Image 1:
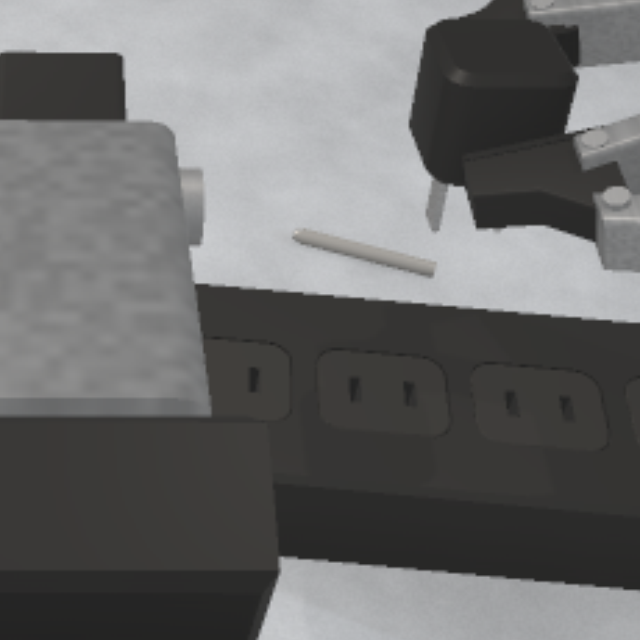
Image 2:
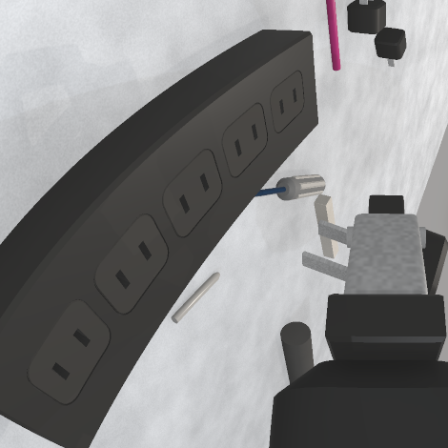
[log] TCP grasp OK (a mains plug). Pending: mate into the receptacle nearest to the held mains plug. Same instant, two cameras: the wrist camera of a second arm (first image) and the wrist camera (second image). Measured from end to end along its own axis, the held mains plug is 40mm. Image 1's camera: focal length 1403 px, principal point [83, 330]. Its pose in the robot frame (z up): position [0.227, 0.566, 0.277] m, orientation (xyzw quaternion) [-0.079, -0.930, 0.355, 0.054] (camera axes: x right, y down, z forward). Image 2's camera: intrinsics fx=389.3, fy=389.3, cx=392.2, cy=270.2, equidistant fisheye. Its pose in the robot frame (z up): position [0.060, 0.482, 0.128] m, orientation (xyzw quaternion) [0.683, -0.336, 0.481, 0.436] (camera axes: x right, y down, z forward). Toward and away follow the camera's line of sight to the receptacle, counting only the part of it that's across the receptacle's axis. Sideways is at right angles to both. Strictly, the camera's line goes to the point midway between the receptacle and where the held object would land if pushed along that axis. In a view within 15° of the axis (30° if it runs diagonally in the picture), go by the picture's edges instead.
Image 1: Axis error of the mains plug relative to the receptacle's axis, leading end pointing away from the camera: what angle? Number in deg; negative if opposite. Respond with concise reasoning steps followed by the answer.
If it were straight, the mains plug would be seen about 49° from end-on
It's seen about 58° from end-on
Its back end leans 58 - 49 = 9° away from the camera, so its leading end points toward the camera
=> -9
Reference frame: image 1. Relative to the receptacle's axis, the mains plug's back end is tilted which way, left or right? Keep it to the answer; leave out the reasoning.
left
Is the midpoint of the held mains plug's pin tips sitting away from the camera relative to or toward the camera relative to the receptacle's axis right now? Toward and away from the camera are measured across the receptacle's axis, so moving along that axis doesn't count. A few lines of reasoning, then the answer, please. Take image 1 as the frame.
Image 1: leading end at [462, 224], receptacle at [382, 391]
Image 2: leading end at [310, 242], receptacle at [194, 193]
Let g be the gap along the axis, d the offset away from image 1's camera, and s the offset to the right in image 1
s ≈ 5.0 mm
In image 1 it looks 37.6 mm out along the axis: 0.67 g + 0.74 d - 0.01 s = 37.6
In image 2 it looks 5.8 mm across the axis (down is positive): 0.85 d + 0.53 s = 5.8
Solving: g = 52.1 mm, d = 3.7 mm
=> away
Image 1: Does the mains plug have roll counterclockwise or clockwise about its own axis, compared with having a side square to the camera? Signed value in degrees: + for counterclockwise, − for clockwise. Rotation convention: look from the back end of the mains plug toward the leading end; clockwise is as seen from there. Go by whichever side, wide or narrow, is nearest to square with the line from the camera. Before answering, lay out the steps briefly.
Across its leading end, its midline runs from [428, 224] to [497, 224]
Square to the camera, that would run from [427, 217] to [498, 231]
So it's rolled about 19° counterclockwise
=> 19
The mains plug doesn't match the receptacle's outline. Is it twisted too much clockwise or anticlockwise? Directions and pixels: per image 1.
anticlockwise
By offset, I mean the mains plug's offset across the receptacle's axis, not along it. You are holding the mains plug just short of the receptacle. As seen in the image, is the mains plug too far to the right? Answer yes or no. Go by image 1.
Yes
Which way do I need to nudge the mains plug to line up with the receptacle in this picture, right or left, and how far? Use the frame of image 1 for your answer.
Left, 5.0 mm
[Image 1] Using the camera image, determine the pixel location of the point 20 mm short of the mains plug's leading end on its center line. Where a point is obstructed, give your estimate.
[481, 139]
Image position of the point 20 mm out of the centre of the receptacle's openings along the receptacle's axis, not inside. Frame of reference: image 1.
[401, 334]
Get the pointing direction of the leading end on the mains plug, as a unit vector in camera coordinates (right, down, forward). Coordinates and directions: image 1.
[-0.02, 0.79, 0.61]
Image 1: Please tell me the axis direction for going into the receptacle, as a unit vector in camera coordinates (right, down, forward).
[-0.04, 0.67, 0.74]
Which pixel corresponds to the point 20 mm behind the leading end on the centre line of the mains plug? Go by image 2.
[370, 263]
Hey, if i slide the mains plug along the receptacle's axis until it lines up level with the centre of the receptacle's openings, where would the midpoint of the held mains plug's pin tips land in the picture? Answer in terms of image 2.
[187, 207]
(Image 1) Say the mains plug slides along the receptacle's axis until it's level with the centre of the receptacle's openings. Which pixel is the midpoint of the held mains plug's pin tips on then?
[407, 387]
